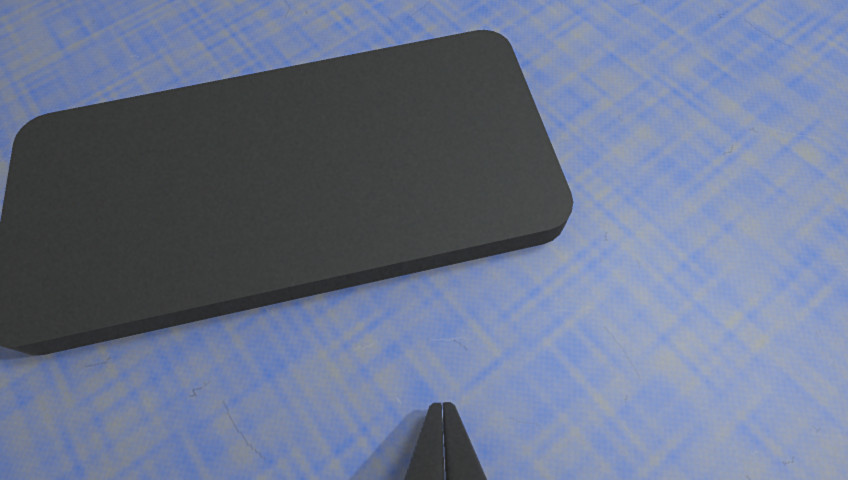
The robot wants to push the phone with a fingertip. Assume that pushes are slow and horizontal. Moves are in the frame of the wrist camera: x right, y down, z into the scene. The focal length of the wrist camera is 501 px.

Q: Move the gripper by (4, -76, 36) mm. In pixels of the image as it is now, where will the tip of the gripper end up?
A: (452, 126)

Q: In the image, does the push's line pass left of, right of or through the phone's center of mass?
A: Right of it

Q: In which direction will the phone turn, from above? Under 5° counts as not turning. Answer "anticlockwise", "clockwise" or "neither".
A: anticlockwise

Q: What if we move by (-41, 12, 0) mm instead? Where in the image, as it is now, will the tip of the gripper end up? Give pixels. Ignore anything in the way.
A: (270, 460)

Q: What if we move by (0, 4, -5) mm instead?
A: (443, 434)

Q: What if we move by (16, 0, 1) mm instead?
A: (507, 408)
